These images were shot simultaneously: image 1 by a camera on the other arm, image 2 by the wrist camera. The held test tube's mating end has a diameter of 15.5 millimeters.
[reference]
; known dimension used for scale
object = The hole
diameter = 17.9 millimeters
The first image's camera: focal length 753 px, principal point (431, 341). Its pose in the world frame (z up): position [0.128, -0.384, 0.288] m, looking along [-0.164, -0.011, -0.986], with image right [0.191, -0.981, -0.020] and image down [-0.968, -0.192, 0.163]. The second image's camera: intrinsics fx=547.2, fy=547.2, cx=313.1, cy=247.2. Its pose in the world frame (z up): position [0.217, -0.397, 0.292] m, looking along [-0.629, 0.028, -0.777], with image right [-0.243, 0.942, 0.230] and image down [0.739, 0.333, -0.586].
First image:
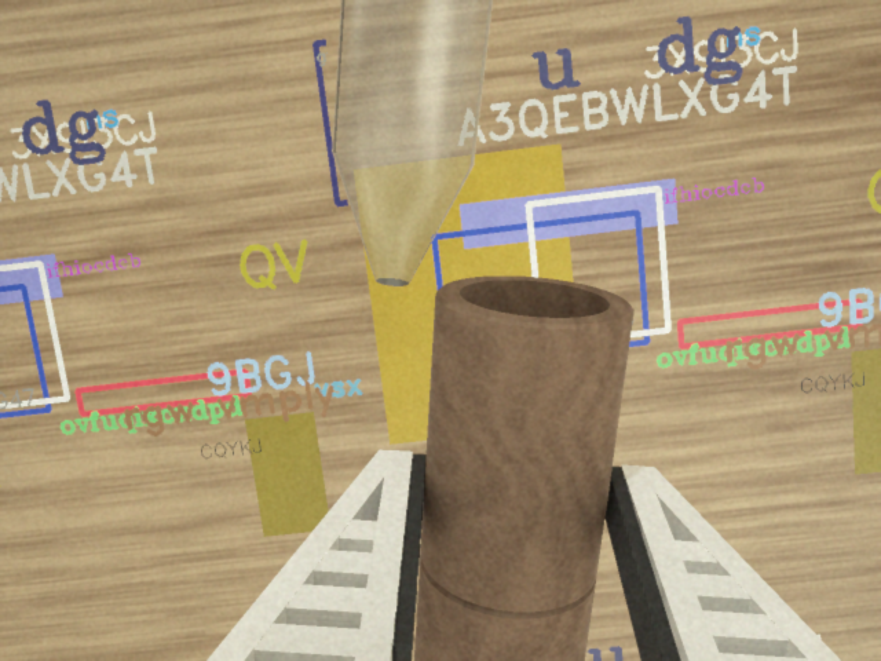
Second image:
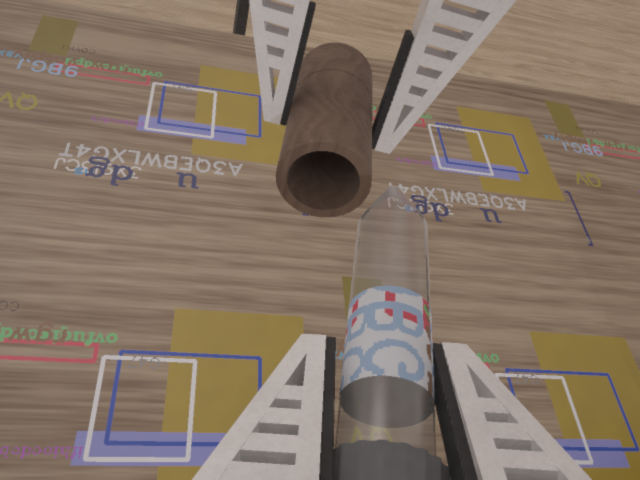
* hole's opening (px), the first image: (533, 297)
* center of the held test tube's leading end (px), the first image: (392, 282)
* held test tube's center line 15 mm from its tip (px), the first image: (404, 148)
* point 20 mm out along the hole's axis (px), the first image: (551, 123)
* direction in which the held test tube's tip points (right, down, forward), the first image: [-0.10, 0.95, 0.30]
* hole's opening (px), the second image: (323, 181)
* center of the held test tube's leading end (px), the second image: (393, 192)
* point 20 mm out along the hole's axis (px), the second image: (317, 236)
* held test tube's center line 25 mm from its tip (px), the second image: (391, 264)
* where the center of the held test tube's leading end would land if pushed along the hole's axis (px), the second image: (393, 188)
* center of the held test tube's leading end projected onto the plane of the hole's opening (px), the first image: (391, 295)

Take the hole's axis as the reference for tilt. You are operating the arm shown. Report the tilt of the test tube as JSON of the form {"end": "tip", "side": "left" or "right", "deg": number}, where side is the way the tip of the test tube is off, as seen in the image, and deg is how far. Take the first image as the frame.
{"end": "tip", "side": "left", "deg": 3}

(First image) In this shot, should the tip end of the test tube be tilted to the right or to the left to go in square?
It should be tilted to the right.

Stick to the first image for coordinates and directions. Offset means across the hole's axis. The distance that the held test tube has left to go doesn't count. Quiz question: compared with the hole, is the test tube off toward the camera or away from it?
Toward it

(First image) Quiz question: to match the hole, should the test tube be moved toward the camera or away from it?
Away from it

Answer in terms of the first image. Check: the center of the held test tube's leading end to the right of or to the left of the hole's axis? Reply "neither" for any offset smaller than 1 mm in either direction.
left

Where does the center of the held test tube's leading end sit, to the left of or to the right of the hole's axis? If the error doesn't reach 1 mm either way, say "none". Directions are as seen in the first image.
left

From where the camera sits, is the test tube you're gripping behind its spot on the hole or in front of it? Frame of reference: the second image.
Behind
